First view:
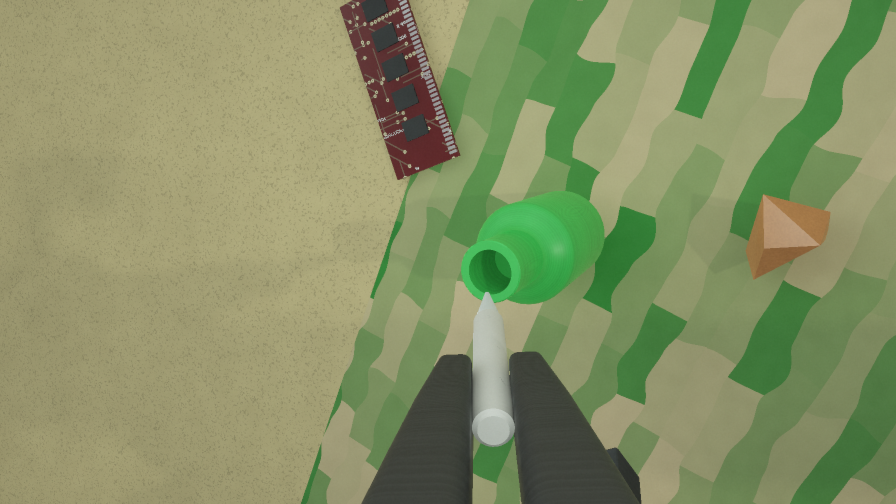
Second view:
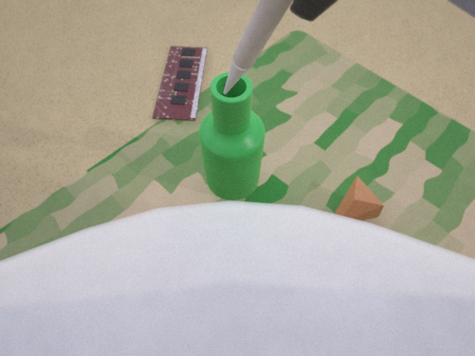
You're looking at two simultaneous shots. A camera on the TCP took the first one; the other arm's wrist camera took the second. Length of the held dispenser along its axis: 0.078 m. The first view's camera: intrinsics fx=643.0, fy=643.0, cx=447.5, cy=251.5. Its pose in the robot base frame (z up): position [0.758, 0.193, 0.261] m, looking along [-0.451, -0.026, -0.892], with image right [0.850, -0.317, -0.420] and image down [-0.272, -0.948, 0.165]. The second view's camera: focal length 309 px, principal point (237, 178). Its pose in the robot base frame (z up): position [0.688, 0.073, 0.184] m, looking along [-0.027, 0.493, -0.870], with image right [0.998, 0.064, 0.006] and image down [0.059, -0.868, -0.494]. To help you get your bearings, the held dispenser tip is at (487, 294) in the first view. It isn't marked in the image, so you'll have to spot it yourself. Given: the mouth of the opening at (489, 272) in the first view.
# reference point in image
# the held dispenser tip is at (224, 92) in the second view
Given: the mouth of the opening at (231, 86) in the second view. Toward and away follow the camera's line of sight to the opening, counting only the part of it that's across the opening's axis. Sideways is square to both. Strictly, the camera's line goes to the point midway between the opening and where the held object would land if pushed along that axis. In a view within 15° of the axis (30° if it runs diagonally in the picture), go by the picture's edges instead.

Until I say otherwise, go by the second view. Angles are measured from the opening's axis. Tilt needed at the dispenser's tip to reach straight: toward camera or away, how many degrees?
Toward, 15°
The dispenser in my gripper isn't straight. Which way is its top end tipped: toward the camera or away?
Toward the camera.
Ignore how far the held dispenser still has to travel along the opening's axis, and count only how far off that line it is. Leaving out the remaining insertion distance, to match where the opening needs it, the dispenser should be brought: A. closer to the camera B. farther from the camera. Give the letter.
B
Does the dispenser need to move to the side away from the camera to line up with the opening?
Yes
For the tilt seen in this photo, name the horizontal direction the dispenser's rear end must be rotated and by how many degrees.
Left, 18°
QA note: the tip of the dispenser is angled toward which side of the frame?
Left
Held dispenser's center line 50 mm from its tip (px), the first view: (490, 365)
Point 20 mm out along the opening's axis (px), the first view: (463, 286)
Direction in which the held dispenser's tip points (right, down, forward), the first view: [0.04, -0.26, 0.96]
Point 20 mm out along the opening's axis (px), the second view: (230, 48)
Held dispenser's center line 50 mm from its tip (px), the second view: (272, 6)
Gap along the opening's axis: 1.8 mm
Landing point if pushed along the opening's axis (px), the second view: (225, 95)
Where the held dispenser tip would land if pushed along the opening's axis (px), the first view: (489, 292)
